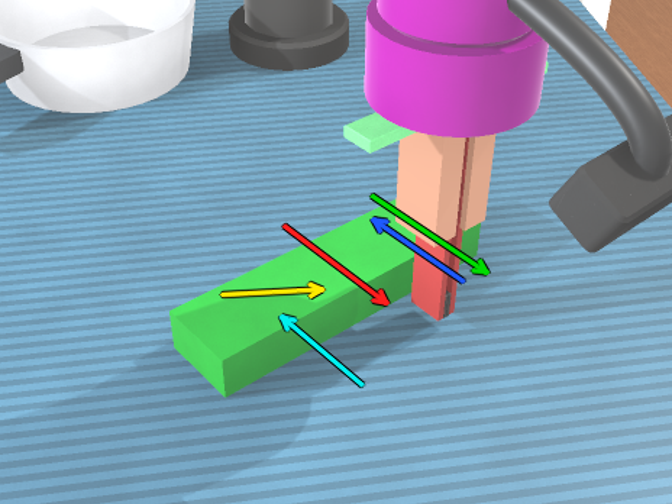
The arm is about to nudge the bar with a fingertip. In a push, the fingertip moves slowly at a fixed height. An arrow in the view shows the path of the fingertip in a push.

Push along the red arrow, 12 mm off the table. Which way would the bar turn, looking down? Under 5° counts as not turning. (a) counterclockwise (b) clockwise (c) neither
b
